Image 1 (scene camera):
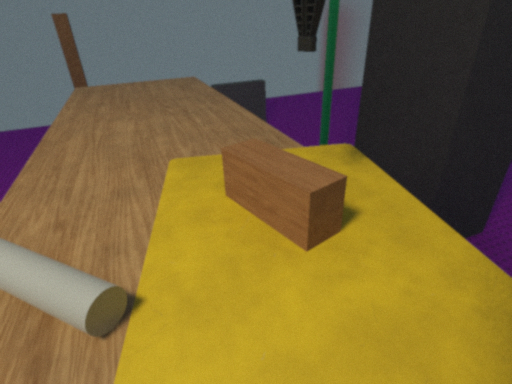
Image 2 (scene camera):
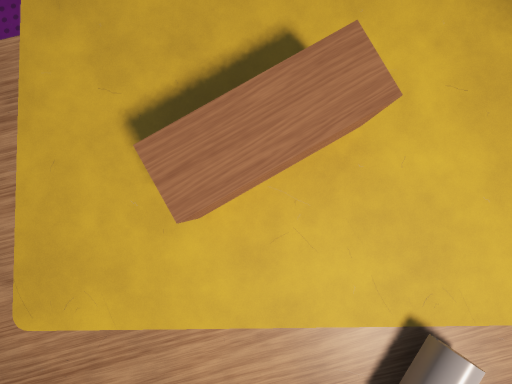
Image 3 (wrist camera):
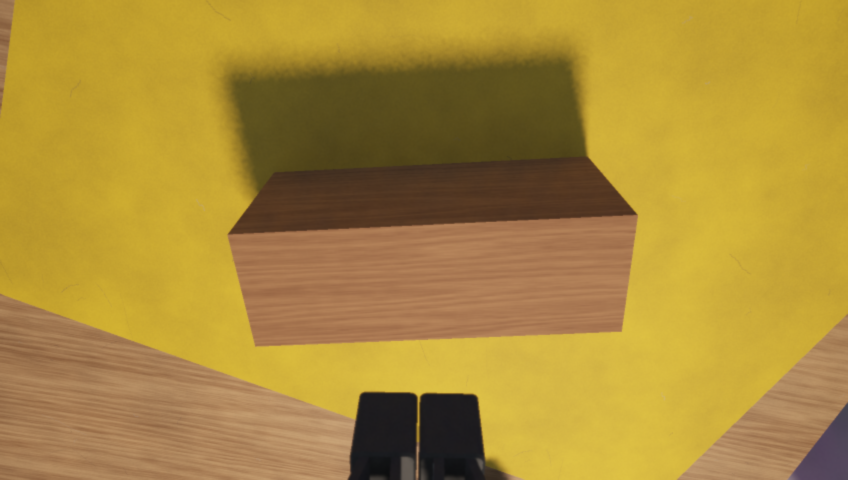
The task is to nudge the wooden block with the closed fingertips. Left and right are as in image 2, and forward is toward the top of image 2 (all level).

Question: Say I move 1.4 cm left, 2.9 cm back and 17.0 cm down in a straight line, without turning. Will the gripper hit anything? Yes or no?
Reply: Yes
